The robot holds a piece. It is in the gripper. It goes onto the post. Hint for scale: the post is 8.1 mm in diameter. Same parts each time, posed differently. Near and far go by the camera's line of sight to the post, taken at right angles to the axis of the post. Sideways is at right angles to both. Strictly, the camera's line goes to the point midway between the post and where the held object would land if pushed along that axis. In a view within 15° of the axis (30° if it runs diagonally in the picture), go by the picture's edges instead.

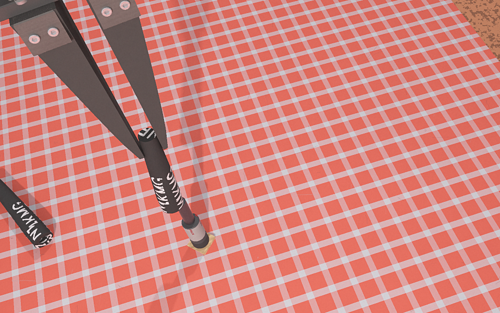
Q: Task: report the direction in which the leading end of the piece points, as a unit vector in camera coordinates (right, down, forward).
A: [0.07, 0.61, 0.79]

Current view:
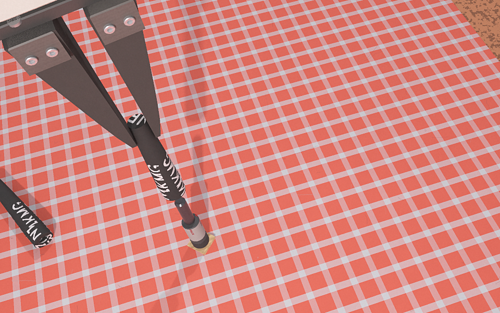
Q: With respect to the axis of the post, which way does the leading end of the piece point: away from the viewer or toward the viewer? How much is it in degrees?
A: 0°
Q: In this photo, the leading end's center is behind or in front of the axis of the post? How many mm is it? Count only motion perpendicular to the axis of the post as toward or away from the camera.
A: 0 mm
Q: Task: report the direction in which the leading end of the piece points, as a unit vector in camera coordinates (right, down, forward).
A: [0.16, 0.58, 0.80]

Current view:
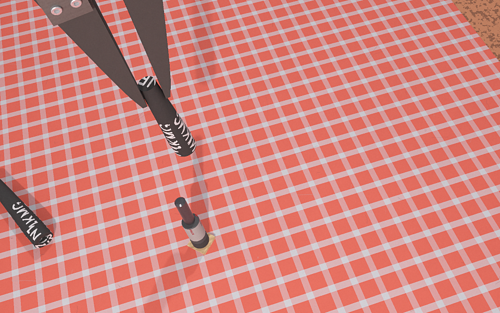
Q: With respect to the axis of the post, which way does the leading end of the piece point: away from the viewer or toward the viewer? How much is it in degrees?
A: 5° away
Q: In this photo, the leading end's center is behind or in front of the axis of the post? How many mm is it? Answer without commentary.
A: 26 mm behind
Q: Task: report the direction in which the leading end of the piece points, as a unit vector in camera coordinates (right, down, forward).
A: [0.19, 0.47, 0.86]

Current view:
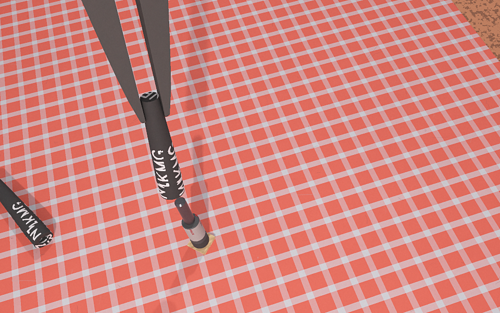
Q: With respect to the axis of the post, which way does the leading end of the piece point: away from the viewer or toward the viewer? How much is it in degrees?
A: 11° toward
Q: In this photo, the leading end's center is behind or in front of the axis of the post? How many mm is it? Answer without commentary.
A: 4 mm in front
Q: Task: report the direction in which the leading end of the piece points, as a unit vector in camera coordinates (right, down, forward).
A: [0.08, 0.77, 0.63]
